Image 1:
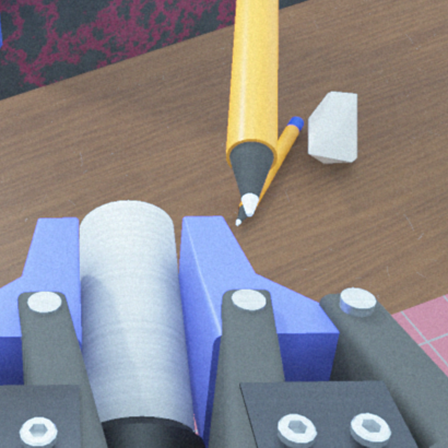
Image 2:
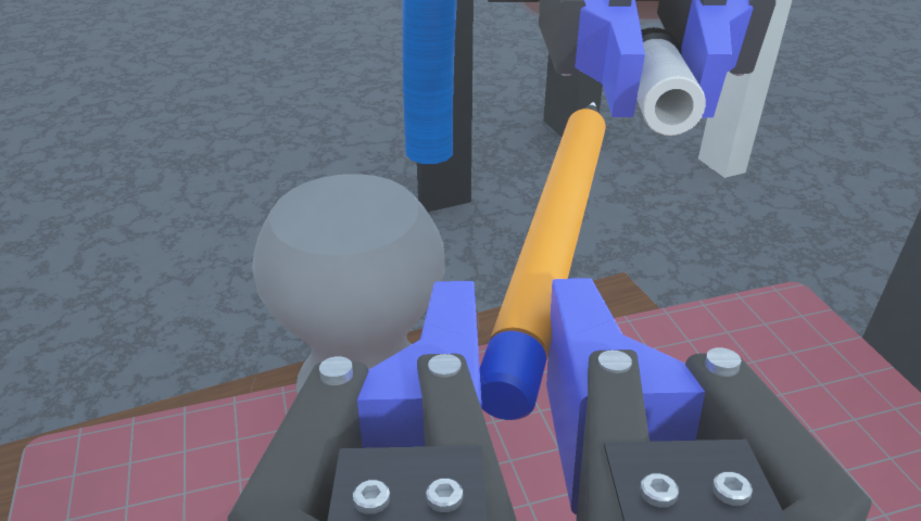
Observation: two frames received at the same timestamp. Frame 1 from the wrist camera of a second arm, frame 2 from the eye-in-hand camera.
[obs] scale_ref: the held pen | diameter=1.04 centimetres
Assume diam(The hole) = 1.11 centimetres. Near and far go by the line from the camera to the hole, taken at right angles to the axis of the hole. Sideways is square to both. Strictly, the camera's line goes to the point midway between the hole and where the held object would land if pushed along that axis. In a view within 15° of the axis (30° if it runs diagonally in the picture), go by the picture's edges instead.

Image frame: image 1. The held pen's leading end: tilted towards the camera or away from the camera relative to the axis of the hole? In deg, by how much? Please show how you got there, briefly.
Leading end at [249, 214]
50 mm back along its center line: [255, 59]
If it were straight, that would be at [217, 48]
The difference has a component of 14.1 px away from the camera
At about 3.27 px/mm, that's 14.1 / 3.27 = 4.3 mm
Its back end leans asin(4.3 / 50) = 5° that way, so its leading end points towards the camera
Answer: towards, 5 deg

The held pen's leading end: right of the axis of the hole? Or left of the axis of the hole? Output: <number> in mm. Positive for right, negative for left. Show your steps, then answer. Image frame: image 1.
Leading end at [249, 214], hole at [126, 229]
Gap along the axis ≈ 2.3 mm
Pushed straight in, it lands at [251, 223]
Its miss has a component of 124.8 px right
Scale that way ≈ 5.29 px/mm
Offset = 124.8 / 5.29 = 23.6 mm
Answer: 23.6

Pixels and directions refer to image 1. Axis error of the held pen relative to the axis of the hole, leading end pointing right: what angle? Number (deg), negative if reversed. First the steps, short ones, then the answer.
Leading end at [249, 214]
50 mm back along its center line: [255, 59]
If it were straight, that would be at [217, 48]
The difference has a component of 37.2 px right
At about 4.33 px/mm, that's 37.2 / 4.33 = 8.6 mm
Its back end leans asin(8.6 / 50) = 10° that way, so its leading end points left
Answer: -10
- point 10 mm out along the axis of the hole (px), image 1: [124, 189]
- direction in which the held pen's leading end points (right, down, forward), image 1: [-0.18, 0.71, -0.67]
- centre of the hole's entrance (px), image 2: [674, 107]
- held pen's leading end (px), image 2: [593, 104]
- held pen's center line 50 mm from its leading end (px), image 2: [568, 185]
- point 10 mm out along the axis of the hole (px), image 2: [680, 119]
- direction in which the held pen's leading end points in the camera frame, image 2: [0.27, -0.56, 0.79]
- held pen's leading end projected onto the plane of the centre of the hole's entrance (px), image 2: [592, 101]
